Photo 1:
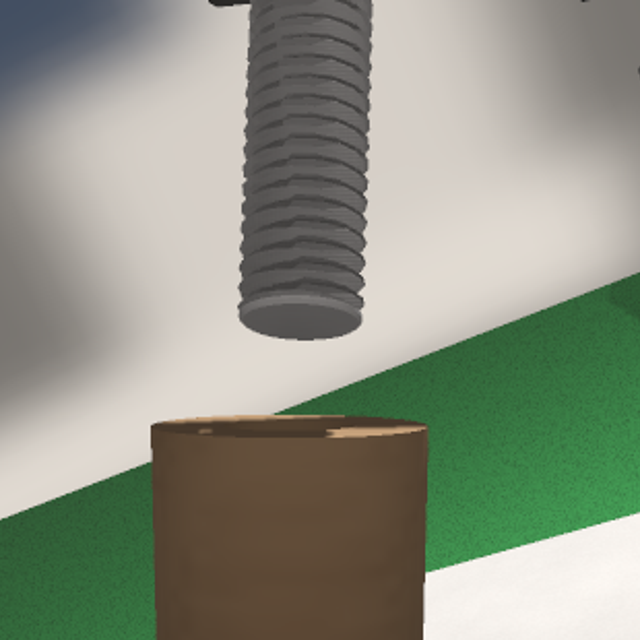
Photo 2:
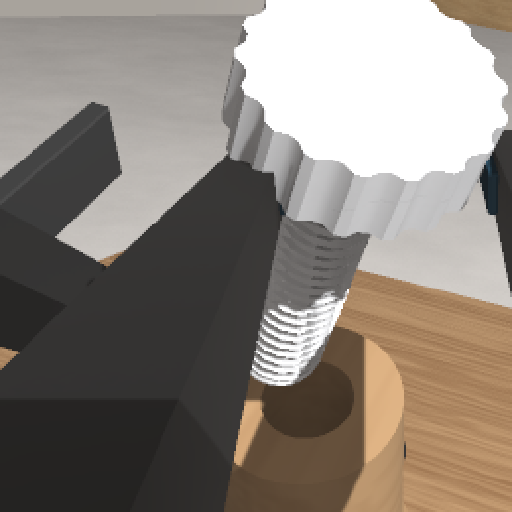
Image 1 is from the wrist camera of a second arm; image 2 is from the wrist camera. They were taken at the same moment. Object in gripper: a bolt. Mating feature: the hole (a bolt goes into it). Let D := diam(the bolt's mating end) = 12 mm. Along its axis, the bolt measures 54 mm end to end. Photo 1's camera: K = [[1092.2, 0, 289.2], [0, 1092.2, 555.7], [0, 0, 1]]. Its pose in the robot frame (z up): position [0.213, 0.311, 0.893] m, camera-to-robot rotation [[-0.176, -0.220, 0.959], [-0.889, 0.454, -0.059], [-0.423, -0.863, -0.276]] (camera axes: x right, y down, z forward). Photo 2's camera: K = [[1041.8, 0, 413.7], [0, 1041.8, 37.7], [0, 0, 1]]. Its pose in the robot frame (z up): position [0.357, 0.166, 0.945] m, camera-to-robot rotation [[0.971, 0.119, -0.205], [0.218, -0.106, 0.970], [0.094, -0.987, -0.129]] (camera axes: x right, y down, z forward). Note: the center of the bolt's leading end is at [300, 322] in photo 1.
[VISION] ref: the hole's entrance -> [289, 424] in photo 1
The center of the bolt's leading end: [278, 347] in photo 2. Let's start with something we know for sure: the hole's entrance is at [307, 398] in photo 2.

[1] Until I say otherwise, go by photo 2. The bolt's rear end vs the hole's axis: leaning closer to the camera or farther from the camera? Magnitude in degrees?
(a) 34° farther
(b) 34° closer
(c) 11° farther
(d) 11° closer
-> d
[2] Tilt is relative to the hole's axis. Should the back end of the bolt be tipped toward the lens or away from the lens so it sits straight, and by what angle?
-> Away from the lens, 11°
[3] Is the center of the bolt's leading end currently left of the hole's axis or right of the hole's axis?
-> left
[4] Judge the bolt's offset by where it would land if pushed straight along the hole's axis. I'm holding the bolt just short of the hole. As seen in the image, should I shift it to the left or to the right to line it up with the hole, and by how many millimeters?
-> To the right, 3.5 mm
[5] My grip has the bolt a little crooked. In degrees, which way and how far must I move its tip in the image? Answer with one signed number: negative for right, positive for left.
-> -13°
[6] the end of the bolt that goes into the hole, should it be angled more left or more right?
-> right
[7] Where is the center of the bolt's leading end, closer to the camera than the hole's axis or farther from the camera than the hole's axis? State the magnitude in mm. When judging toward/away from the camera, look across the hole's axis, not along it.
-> farther, 1.1 mm
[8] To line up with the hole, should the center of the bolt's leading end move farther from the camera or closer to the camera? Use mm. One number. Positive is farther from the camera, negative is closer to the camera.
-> -1.1
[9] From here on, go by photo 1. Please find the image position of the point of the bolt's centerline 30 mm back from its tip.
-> [310, 17]
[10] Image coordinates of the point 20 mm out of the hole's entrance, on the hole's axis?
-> [289, 211]
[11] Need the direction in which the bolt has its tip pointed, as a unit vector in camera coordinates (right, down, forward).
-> [-0.03, 0.99, -0.10]
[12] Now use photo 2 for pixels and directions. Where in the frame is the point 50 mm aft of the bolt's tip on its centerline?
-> [366, 97]
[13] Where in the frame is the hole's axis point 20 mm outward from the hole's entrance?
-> [301, 297]
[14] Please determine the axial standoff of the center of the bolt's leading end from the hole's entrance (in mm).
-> 9.7 mm
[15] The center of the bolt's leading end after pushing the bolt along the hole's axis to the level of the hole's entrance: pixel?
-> [282, 394]
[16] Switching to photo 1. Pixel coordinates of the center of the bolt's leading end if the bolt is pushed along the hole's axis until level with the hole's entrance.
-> [300, 428]
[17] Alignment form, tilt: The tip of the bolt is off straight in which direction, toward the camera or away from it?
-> The tip is off straight by 17° toward the camera.
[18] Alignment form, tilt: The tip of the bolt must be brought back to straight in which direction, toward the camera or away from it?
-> The tip must be brought back 17° away from the camera.
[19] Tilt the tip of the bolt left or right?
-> Right
